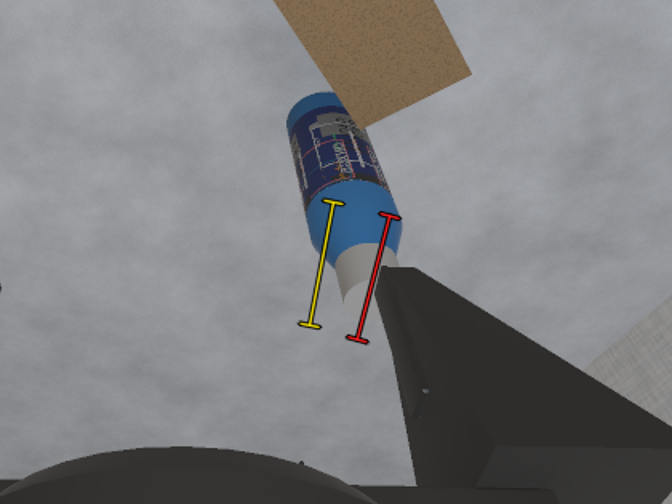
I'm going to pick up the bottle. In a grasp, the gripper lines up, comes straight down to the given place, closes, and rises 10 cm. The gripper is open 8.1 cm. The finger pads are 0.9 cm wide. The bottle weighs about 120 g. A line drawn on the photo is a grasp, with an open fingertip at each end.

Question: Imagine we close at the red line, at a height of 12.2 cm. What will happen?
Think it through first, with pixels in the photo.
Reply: Open fingertips: (357, 339) and (389, 216)
Way in: clear.
The fingers overlap it by 1.0 cm from their tips.
Width at the pads: 2.7 cm
Once gripped, the pads press on it head-on.
Weight: about 120 g
Center of mass: (341, 185), 0.1 cm horizontally from the middle of where it's gripped
The pads can hold that.
Answer: It's held firmly, and lifts cleanly.
